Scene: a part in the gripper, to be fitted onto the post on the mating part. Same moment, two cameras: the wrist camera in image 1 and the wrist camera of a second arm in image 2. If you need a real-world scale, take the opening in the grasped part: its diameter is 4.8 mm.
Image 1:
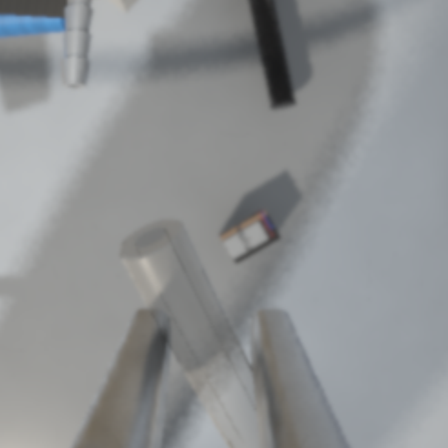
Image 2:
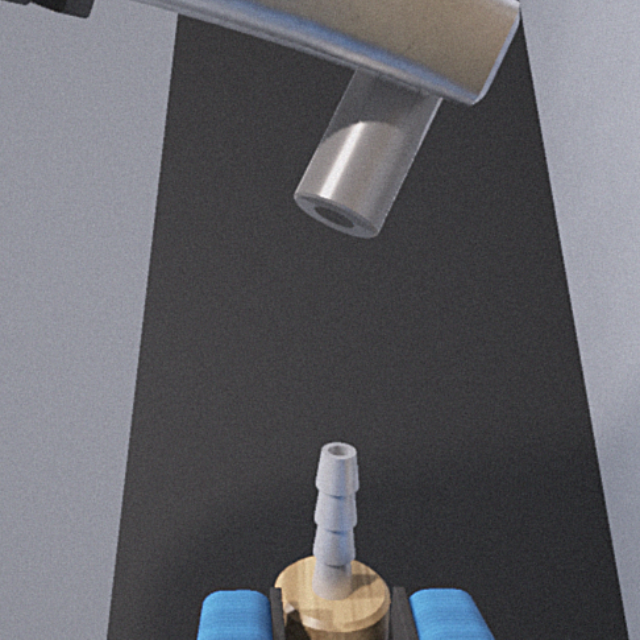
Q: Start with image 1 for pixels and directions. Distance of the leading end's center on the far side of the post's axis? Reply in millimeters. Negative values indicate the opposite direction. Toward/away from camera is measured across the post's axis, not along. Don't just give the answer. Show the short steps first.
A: Image 1: leading end at (150, 237), post at (74, 86)
Image 2: leading end at (334, 217), post at (338, 450)
Let g be the gap along the axis, d the offset away from image 1's camera, and s the offset to the right in image 1
s ≈ 11.2 mm
In image 1 it looks 20.2 mm out along the axis: 0.97 g + 0.23 d - 0.02 s = 20.2
In image 2 it looks -1.7 mm across the axis (right is positive): 1.0 d + 0.03 s = -1.7
Solving: g = 21.5 mm, d = -2.0 mm
So: -2.0
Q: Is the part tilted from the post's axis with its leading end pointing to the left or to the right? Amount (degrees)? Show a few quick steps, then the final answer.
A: Leading end at (150, 237)
30 mm back along its center line: (227, 386)
If it were straight, that would be at (151, 443)
The difference has a component of 85.7 px to the right
At about 6.56 px/mm, that's 85.7 / 6.56 = 13.1 mm
Its back end leans asin(13.1 / 30) = 26° that way, so its leading end points to the left
So: 26 degrees left
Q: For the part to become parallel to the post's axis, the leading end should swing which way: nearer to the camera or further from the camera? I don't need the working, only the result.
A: further
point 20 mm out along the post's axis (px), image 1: (70, 225)
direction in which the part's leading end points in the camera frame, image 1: [-0.37, -0.88, -0.30]
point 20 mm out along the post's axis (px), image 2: (348, 256)
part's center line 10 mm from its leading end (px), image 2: (373, 136)
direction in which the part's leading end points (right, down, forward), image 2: [-0.44, 0.89, -0.12]
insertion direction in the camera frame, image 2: [-0.01, 0.96, 0.28]
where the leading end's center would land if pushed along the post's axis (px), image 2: (326, 402)
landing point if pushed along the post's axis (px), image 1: (152, 85)
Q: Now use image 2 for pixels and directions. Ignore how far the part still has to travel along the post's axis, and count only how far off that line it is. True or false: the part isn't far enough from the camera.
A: False
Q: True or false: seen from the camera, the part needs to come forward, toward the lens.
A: True
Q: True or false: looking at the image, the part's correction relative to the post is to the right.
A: True
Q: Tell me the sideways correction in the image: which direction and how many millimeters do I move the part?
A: Right, 1.5 mm
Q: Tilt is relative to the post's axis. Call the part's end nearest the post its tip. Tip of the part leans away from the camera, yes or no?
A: No
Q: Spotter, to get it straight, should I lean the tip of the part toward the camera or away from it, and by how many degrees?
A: Away from the camera, 27°
